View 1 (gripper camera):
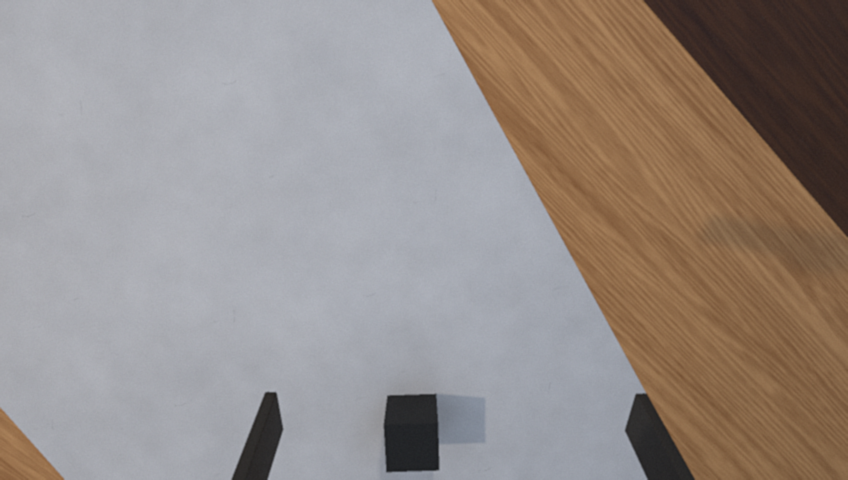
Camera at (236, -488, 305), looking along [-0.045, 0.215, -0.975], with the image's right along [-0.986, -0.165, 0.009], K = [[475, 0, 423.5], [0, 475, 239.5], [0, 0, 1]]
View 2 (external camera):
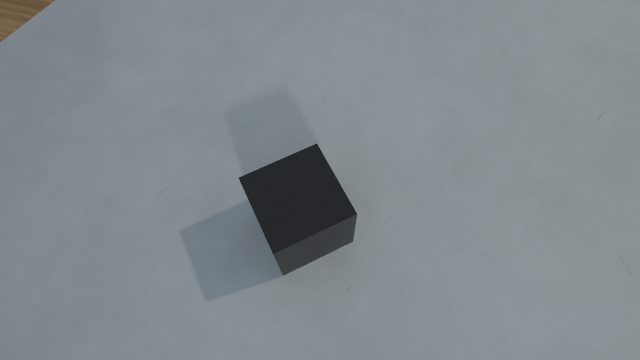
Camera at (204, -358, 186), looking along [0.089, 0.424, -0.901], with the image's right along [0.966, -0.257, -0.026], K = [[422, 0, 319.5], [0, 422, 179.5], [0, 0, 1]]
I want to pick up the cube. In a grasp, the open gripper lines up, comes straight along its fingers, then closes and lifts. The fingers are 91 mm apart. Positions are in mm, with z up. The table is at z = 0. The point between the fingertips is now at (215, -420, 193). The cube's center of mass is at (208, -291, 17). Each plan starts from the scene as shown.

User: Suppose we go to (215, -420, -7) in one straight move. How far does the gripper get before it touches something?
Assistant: About 193 mm

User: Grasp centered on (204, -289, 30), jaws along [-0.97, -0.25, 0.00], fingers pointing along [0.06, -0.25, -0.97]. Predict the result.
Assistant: It's held firmly, and lifts cleanly.

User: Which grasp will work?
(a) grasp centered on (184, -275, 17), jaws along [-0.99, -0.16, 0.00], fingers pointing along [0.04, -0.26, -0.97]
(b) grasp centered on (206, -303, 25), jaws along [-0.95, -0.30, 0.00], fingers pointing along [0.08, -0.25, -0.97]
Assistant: (b)

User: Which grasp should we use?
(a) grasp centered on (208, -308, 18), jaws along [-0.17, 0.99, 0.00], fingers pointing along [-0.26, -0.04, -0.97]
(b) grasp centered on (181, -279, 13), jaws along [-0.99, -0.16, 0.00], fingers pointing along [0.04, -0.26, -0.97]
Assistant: (a)

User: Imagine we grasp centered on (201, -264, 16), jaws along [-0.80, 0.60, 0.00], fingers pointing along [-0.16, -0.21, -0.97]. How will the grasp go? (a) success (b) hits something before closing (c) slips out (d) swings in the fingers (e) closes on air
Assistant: c

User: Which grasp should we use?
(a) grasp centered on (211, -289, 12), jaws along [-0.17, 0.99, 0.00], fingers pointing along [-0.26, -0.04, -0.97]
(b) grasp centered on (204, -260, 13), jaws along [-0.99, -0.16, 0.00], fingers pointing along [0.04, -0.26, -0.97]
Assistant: (a)

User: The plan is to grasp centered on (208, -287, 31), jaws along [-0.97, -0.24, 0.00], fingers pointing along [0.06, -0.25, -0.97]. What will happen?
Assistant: It's held firmly, and lifts cleanly.

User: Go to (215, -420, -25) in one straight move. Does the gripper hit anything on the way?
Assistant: Yes.

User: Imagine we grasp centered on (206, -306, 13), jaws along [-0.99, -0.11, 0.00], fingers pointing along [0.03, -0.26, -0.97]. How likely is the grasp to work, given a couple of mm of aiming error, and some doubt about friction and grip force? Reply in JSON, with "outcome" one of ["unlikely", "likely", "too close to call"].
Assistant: {"outcome": "likely"}
